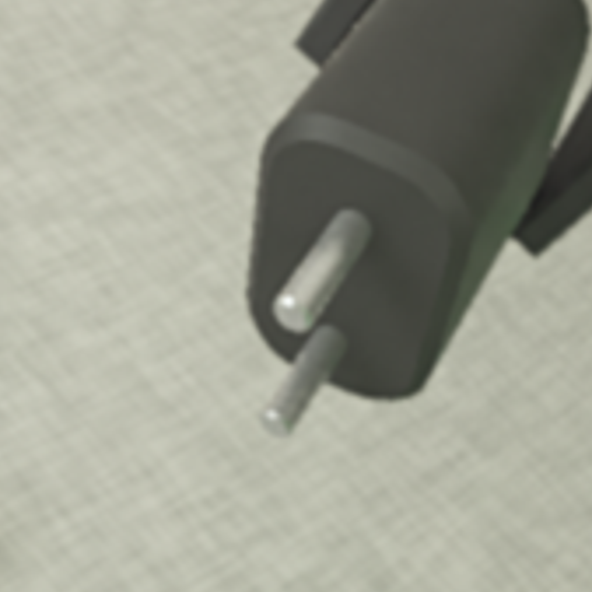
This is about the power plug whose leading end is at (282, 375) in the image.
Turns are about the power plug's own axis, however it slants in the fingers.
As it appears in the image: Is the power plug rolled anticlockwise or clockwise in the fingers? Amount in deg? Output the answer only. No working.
Anticlockwise, 22°
